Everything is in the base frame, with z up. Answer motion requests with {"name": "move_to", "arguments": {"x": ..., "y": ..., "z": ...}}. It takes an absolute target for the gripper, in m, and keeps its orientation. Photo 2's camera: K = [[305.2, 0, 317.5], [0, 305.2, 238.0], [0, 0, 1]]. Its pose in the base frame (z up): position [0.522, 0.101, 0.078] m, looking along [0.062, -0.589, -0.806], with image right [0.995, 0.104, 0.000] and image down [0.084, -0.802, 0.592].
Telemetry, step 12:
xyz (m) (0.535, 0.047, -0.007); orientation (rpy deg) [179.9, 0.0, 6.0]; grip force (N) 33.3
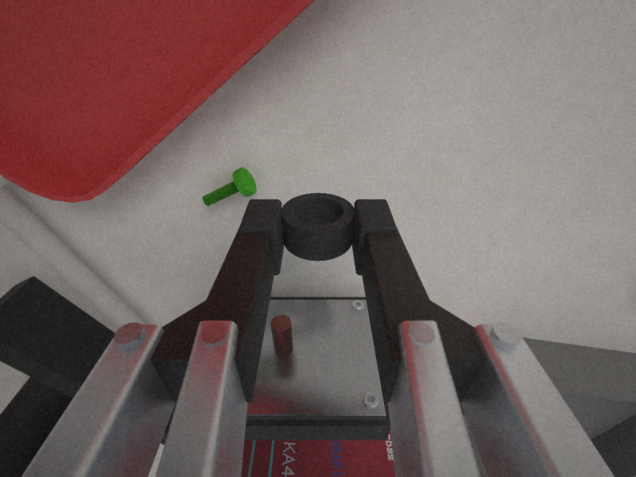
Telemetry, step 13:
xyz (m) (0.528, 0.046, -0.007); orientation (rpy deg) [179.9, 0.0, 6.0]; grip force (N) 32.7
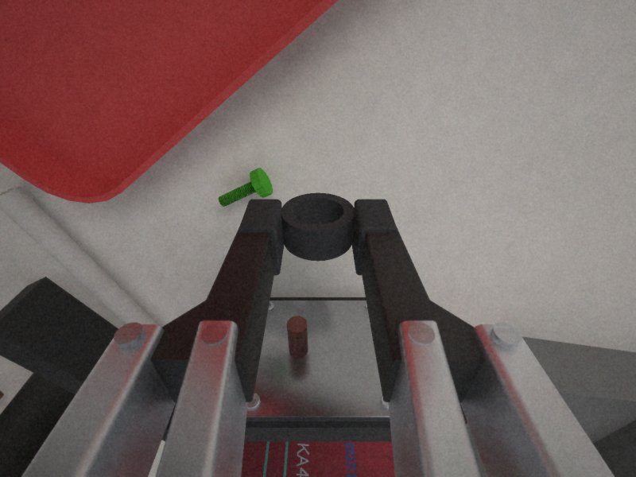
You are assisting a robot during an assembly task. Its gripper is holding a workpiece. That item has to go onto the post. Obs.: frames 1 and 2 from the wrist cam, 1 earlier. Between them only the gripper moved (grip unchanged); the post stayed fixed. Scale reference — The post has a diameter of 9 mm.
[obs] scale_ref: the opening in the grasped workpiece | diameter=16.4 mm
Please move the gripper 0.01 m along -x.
{"name": "move_to", "arguments": {"x": 0.518, "y": 0.046, "z": -0.007}}
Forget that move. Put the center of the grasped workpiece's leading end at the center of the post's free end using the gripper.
{"name": "move_to", "arguments": {"x": 0.524, "y": -0.003, "z": -0.010}}
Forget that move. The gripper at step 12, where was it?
(0.535, 0.047, -0.007)
